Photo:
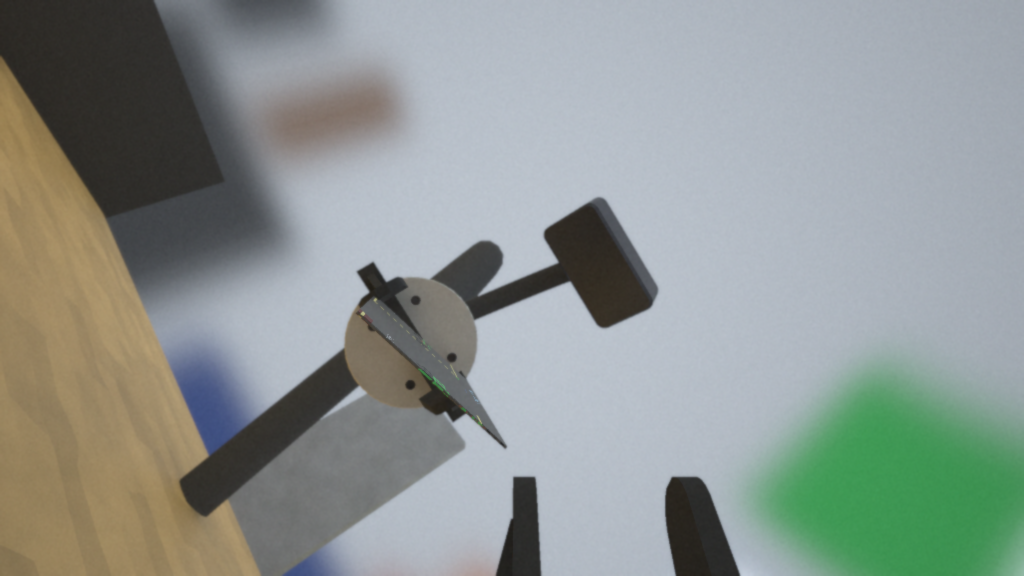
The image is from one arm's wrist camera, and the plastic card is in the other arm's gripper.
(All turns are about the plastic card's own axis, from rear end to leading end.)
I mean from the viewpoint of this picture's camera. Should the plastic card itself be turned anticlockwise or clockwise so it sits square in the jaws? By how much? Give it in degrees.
14.3 deg clockwise
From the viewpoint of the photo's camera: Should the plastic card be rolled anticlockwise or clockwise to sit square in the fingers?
Clockwise
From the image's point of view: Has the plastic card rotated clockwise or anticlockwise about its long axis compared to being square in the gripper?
Anticlockwise
